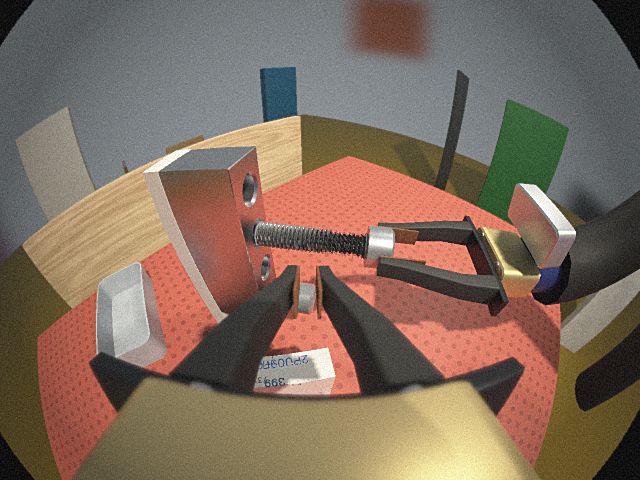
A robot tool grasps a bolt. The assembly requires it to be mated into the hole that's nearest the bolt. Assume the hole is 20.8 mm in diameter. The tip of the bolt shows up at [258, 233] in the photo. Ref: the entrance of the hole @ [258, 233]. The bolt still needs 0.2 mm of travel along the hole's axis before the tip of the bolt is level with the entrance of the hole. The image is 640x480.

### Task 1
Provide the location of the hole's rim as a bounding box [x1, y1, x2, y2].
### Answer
[253, 220, 263, 246]

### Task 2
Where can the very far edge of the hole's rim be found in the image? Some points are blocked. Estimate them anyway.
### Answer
[263, 233]

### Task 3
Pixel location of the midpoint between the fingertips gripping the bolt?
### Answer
[377, 247]

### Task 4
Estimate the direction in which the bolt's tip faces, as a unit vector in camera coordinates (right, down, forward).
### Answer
[-0.98, -0.12, 0.14]

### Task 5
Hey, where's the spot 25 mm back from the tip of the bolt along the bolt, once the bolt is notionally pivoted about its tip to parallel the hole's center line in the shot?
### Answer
[289, 237]

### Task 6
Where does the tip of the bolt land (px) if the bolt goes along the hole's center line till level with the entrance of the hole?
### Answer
[258, 233]
